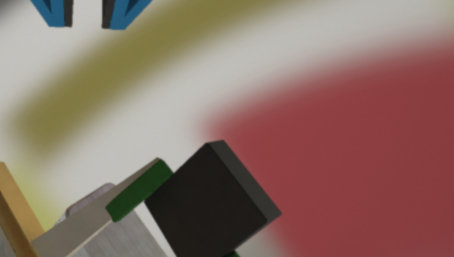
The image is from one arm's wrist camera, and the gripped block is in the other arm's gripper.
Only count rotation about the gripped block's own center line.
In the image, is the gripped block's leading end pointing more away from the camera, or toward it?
toward
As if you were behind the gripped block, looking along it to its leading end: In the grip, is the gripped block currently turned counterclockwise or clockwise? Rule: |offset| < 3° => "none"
counterclockwise
